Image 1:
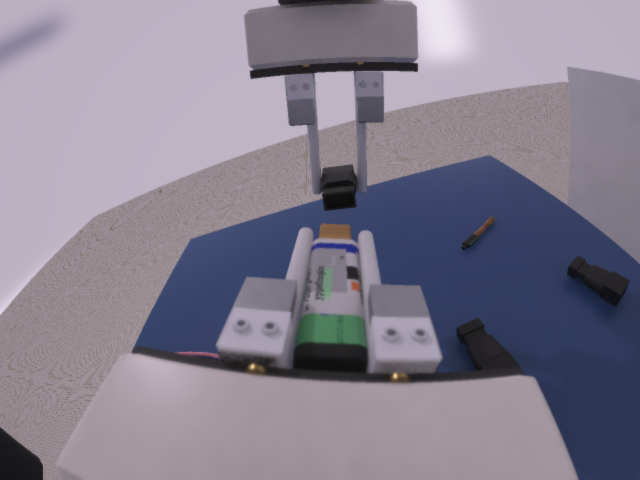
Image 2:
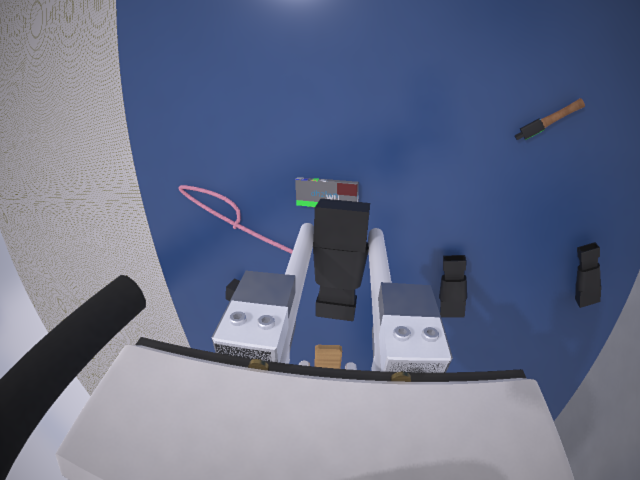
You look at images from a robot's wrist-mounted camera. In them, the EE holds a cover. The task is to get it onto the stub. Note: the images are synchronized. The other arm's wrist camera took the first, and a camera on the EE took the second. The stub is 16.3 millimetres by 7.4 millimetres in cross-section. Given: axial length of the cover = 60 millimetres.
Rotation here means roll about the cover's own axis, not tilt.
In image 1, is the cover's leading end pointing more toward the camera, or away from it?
Toward

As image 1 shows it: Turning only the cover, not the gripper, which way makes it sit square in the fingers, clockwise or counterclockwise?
Clockwise

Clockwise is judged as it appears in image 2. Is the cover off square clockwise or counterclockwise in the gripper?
Clockwise
